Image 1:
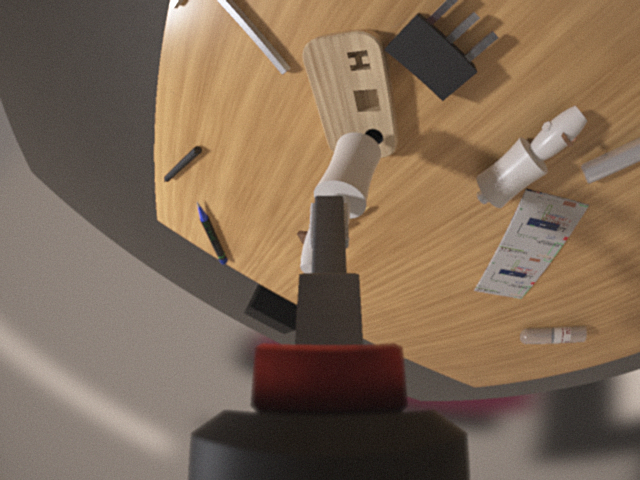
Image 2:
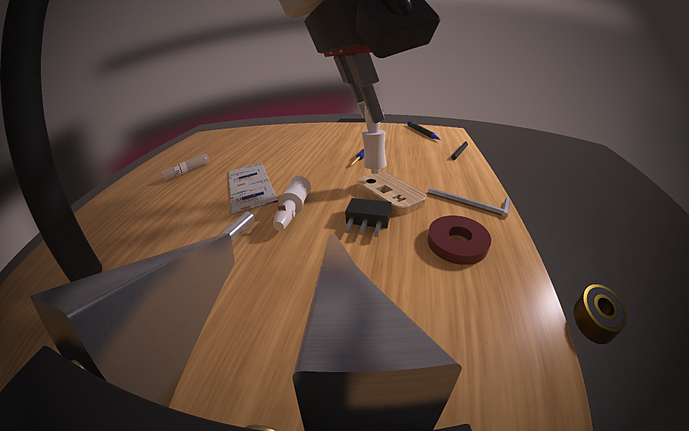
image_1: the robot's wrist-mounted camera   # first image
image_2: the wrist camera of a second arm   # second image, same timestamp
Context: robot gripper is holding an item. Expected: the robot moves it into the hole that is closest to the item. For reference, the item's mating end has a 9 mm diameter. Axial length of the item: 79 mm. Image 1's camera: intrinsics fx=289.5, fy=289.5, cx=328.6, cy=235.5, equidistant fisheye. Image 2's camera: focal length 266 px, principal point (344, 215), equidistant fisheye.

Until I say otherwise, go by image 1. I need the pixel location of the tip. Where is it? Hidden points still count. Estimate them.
(362, 142)
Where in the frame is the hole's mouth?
(373, 137)
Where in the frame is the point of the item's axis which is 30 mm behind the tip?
(347, 179)
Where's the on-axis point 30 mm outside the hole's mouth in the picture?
(361, 168)
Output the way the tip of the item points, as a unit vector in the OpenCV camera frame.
[0.30, -0.79, 0.53]
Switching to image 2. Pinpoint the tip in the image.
(375, 172)
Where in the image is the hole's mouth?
(371, 181)
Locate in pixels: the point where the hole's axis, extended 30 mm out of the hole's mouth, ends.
(370, 154)
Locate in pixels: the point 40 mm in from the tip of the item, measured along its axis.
(373, 135)
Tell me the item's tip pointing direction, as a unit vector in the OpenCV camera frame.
[0.09, 0.86, 0.50]
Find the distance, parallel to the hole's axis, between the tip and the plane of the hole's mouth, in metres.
0.010 m
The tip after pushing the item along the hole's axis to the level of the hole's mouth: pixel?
(375, 180)
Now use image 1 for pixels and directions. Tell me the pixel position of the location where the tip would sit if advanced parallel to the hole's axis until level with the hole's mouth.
(366, 133)
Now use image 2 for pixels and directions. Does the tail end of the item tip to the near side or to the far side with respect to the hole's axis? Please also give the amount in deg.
far side, 3°
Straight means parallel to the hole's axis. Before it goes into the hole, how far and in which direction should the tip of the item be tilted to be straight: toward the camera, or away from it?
3° away from the camera
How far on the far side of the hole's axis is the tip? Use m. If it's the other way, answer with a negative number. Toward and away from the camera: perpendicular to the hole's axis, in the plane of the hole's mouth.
+0.001
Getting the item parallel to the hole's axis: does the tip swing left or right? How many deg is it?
left, 2°
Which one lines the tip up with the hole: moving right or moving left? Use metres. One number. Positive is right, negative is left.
-0.005
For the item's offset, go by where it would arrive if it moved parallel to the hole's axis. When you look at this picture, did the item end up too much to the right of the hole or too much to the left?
right
